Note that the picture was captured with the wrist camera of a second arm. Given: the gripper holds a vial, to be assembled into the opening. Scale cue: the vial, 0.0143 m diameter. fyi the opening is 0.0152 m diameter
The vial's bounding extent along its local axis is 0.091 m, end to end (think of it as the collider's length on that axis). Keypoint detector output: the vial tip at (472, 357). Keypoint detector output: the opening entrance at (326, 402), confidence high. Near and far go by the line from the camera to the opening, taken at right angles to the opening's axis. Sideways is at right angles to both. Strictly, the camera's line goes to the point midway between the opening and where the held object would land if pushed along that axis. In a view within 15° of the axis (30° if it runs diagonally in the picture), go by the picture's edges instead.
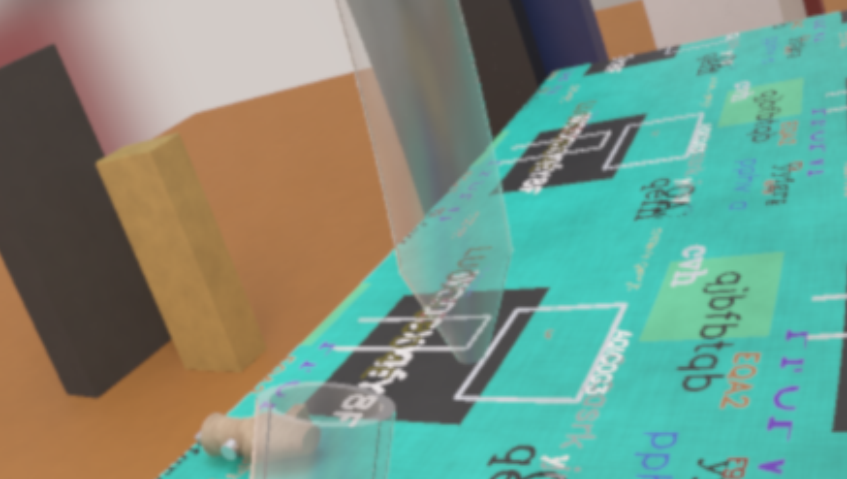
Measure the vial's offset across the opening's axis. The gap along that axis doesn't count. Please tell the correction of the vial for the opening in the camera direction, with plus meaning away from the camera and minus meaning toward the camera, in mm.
+1.8 mm
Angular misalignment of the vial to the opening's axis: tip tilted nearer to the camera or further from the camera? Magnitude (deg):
further, 7°
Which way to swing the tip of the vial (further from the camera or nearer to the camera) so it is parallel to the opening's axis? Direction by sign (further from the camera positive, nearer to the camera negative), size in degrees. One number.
-7
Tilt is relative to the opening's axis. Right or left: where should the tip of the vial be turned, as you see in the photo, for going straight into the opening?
left
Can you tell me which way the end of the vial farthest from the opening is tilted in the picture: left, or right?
Left
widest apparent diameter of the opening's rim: 113 px
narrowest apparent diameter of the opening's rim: 35 px
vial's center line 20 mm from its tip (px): (445, 203)
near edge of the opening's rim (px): (319, 421)
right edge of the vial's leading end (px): (485, 355)
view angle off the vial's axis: 68°
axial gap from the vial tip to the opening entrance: 8.0 mm
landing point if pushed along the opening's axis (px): (465, 418)
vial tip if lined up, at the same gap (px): (330, 344)
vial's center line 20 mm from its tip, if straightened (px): (484, 197)
